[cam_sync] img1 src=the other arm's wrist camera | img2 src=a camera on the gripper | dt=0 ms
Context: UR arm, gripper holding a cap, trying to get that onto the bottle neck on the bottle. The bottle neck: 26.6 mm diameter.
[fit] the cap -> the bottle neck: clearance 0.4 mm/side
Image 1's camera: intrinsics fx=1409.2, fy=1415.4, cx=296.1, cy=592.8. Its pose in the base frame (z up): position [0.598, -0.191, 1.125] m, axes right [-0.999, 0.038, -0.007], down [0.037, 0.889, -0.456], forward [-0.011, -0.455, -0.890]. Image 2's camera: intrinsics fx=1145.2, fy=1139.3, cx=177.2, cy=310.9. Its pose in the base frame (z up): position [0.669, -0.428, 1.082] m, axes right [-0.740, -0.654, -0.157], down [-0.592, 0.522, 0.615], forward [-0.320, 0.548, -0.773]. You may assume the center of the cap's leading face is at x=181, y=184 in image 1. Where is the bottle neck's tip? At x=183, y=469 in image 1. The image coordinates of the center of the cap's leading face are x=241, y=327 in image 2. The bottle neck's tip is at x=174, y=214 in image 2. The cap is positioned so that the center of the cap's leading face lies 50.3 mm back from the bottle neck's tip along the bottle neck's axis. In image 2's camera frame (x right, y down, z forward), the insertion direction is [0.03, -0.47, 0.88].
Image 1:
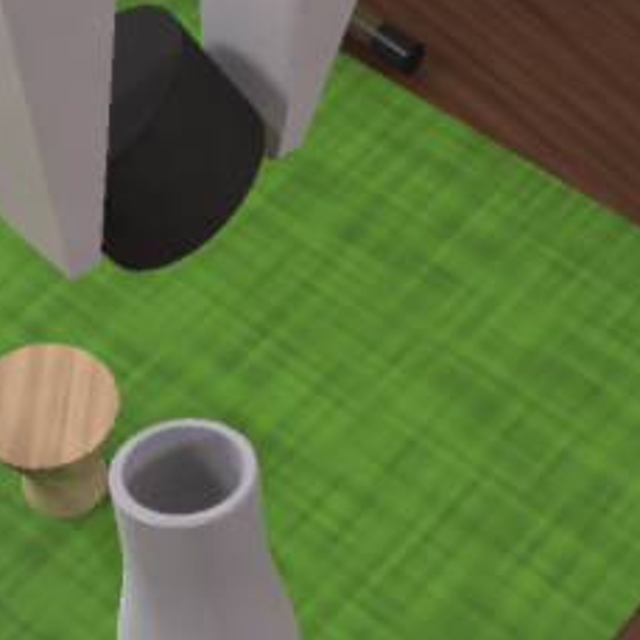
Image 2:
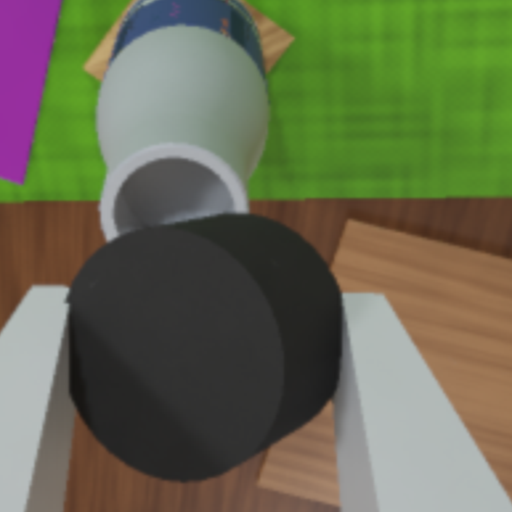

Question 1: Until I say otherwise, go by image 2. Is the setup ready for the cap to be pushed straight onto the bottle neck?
Not yet. Tilt the cap's tail end 28 degrees right and 17 degrees away from the camera, pivoting on its leading end. Shift the cap 11 mm left and 5 mm away from the camera. Then push it straight on.
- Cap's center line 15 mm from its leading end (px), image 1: x=118, y=120
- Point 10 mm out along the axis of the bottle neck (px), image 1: x=177, y=428
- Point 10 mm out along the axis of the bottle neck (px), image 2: x=172, y=238
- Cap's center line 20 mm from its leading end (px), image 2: x=167, y=355
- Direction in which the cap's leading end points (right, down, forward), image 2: [0.50, -0.16, 0.85]
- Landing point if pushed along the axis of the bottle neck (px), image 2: x=236, y=188
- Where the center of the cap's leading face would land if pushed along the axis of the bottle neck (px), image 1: x=210, y=423

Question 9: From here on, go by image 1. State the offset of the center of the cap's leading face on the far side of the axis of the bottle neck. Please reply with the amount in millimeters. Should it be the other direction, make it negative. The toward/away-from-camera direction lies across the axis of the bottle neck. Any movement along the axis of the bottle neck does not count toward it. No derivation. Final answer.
11

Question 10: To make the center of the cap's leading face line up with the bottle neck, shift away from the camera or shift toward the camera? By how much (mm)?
Toward, 11 mm

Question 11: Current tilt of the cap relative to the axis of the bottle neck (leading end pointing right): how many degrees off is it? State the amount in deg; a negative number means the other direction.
32
